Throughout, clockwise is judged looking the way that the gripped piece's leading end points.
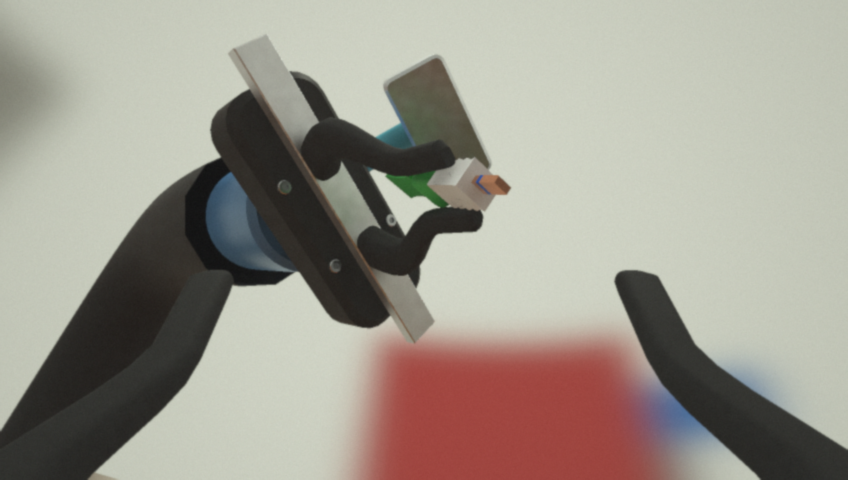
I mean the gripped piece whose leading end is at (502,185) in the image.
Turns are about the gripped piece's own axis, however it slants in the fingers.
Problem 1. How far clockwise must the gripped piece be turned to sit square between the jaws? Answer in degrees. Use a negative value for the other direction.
-21
